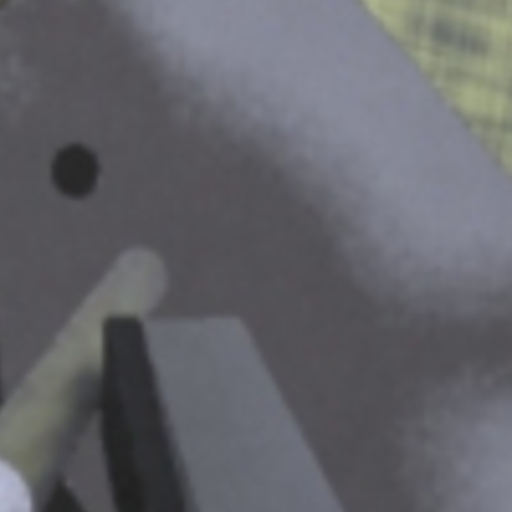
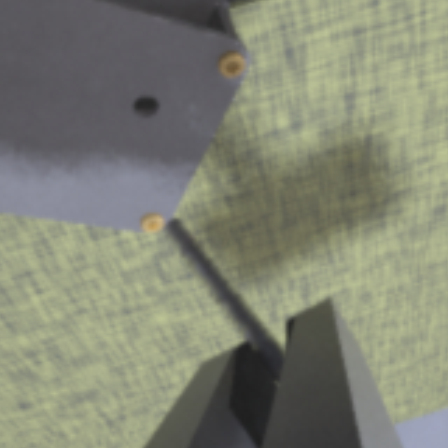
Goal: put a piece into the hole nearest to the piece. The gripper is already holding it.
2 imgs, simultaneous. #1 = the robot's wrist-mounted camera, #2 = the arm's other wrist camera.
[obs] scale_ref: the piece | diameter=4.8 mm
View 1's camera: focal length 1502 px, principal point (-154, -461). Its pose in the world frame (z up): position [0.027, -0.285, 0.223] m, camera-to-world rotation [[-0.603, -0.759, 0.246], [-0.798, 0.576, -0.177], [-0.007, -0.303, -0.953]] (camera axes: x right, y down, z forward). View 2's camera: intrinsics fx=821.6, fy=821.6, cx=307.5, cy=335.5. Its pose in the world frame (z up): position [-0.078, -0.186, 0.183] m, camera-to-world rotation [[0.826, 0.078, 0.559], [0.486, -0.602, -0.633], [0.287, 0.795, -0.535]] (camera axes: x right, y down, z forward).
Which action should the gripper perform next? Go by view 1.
Tilt the piece's rear end 17.0° to the right, pivoting on its tip. Move the piece 5.1 mm toward the top of the picture. Then slide it straight in.
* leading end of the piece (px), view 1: (140, 275)
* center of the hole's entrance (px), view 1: (76, 171)
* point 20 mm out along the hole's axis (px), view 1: (101, 189)
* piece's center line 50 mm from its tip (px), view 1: (46, 417)
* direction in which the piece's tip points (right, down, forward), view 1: [0.30, 0.27, 0.92]
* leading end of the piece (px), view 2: (173, 228)
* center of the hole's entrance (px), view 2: (145, 106)
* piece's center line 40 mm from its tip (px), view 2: (270, 352)
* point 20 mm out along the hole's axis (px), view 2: (162, 163)
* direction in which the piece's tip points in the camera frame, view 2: [-0.53, -0.62, 0.58]
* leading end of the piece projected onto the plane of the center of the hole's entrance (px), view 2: (135, 91)
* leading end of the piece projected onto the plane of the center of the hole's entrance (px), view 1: (75, 216)
